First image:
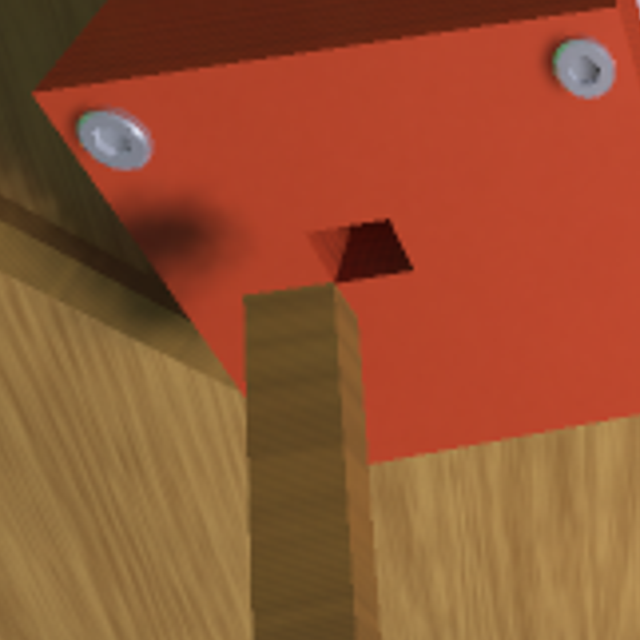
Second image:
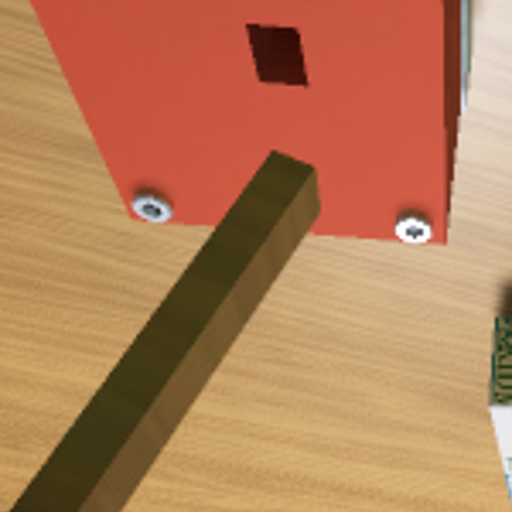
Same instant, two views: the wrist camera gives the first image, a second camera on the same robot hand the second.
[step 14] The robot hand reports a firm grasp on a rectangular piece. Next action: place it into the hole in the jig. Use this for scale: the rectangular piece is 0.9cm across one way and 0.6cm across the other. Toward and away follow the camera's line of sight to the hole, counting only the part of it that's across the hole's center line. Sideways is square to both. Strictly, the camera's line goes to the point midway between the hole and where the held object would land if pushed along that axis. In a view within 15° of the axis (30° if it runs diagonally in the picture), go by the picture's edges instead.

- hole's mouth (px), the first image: [361, 252]
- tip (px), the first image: [302, 306]
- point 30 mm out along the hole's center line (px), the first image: [322, 393]
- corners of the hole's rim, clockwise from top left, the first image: [304, 232], [389, 219], [414, 270], [333, 284]
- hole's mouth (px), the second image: [278, 56]
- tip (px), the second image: [298, 181]
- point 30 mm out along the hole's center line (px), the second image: [237, 219]
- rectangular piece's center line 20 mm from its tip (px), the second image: [217, 297]
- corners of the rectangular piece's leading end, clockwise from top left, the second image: [272, 149], [315, 167], [321, 211], [281, 194]
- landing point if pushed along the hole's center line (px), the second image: [324, 60]
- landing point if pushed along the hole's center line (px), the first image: [335, 204]

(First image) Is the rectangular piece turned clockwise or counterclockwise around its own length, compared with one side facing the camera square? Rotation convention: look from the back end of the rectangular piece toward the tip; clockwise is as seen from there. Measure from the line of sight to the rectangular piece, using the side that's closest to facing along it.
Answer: counterclockwise

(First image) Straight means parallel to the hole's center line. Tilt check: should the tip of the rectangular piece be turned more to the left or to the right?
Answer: right

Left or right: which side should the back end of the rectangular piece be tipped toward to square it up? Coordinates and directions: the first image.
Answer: Left

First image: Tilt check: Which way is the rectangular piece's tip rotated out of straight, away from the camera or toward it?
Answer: The tip is rotated 15° toward the camera.

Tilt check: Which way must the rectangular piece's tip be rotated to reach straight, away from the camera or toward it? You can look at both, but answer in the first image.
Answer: The tip must be rotated 15° away from the camera.

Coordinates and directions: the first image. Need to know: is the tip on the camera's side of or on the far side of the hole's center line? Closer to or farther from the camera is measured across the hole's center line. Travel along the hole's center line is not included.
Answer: camera's side

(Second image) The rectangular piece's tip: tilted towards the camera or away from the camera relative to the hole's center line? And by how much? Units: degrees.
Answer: 8 deg towards

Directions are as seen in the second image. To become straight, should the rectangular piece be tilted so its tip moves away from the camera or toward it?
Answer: It should be tilted so its tip moves away from the camera.
